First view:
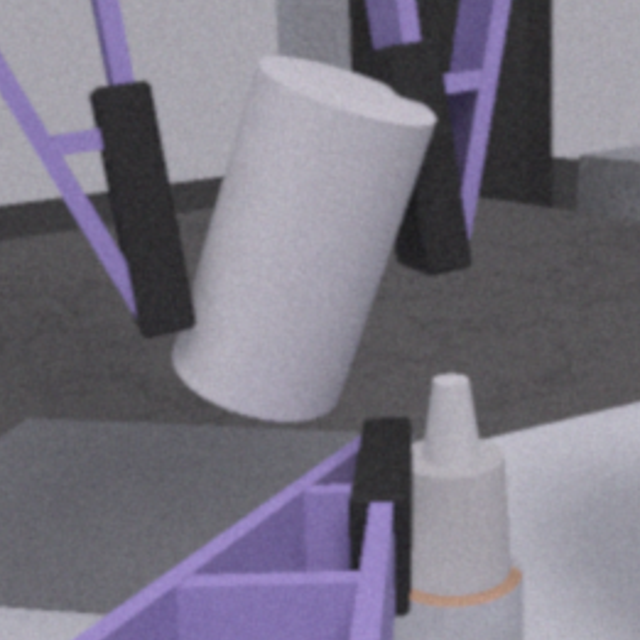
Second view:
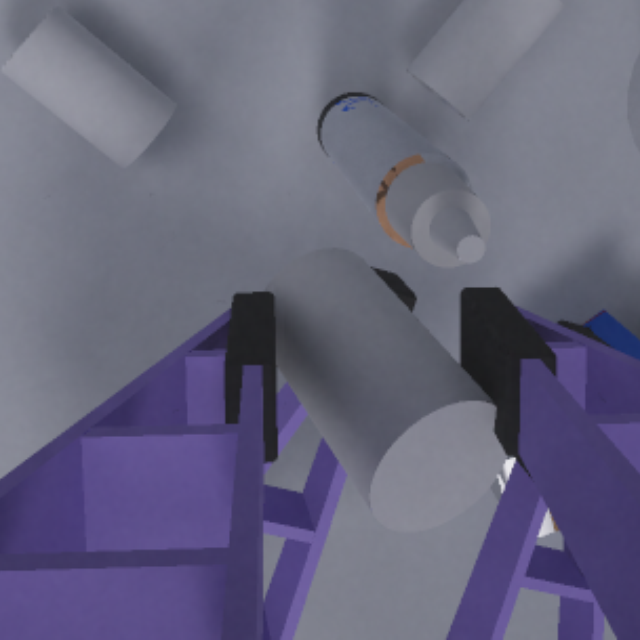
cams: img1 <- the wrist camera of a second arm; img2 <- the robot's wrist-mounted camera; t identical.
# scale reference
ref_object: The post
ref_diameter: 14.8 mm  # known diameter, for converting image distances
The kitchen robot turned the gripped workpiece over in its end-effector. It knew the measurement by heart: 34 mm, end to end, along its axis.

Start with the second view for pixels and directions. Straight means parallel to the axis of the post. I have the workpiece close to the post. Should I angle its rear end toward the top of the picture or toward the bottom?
Top
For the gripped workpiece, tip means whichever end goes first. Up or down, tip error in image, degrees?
Up 13°
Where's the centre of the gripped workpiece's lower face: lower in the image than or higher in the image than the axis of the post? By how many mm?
5.1 mm lower
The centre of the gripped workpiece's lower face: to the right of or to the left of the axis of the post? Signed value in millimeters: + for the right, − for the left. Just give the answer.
-24.7
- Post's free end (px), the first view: (450, 380)
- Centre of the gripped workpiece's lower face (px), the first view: (256, 375)
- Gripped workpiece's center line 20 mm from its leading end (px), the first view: (308, 213)
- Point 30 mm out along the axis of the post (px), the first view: (446, 138)
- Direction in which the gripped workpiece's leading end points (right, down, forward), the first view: [-0.33, 0.90, 0.29]
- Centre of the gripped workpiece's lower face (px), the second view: (315, 303)
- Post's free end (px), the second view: (471, 249)
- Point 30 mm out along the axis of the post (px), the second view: (551, 331)
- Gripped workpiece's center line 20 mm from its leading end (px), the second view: (383, 391)
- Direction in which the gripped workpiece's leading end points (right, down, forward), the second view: [-0.41, -0.41, 0.81]
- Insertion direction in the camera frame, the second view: [-0.14, -0.21, 0.97]
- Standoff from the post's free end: 5.4 mm
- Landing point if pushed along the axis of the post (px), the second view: (309, 289)
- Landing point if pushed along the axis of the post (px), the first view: (259, 422)
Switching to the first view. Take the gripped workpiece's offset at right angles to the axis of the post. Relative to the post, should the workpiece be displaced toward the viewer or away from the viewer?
Away from the viewer
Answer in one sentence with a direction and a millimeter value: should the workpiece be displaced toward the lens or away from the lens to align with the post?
It should be displaced 11.3 mm away from the lens.
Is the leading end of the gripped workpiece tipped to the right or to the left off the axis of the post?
Left
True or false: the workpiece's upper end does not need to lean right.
true
